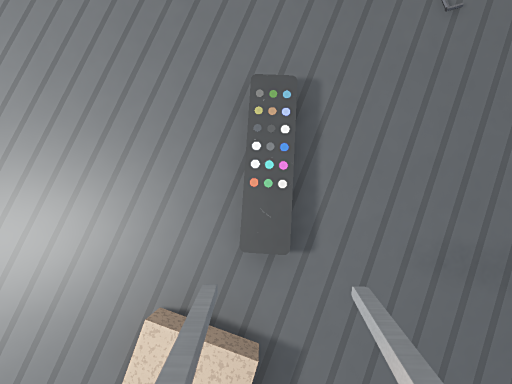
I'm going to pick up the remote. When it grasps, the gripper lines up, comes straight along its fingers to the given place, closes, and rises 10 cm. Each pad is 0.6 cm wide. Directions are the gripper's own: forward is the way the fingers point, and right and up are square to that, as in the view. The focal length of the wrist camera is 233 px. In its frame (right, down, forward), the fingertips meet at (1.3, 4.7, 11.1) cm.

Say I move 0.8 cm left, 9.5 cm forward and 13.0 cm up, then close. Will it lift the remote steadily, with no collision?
No

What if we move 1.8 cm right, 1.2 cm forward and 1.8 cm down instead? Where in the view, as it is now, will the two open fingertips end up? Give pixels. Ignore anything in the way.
(256, 304) and (374, 306)

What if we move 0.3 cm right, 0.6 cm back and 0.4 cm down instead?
(222, 304) and (362, 306)
